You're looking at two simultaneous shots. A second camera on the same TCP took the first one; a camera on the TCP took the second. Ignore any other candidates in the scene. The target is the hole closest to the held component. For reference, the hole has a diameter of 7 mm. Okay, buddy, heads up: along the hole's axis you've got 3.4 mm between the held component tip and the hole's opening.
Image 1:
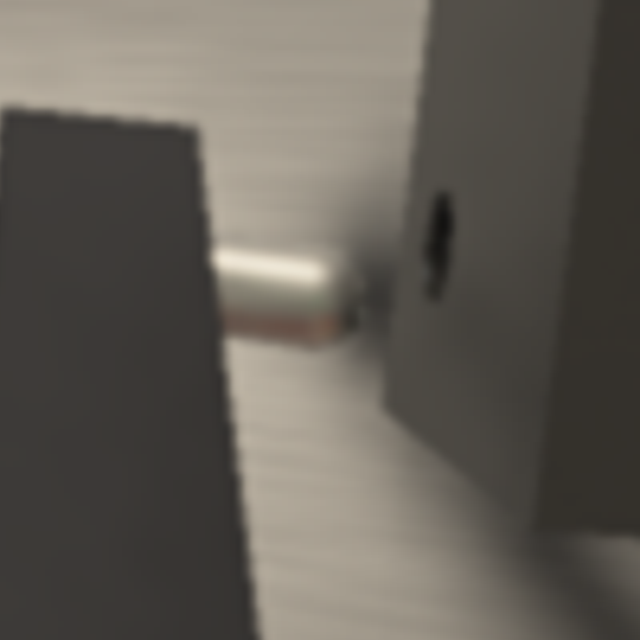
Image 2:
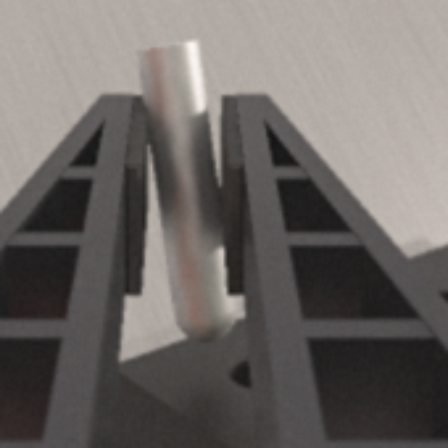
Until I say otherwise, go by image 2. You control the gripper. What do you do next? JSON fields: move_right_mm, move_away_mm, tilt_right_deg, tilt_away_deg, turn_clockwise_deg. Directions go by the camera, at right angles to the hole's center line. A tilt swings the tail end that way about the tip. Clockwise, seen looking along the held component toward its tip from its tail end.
{"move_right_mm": 5.6, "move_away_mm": 0.1, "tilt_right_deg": 9, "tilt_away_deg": -13, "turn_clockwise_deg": 0}
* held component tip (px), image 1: [364, 306]
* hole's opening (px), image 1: [437, 247]
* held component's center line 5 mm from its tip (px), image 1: [286, 294]
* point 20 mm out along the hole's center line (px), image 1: [118, 215]
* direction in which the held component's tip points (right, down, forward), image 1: [0.97, 0.14, -0.17]
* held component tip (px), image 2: [209, 340]
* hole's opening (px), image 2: [262, 371]
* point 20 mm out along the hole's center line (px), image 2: [264, 190]
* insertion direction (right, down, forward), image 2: [0.00, 0.99, 0.15]
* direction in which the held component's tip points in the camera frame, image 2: [0.14, 0.99, -0.08]
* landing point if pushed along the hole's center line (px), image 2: [209, 371]
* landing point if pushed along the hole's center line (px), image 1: [417, 311]
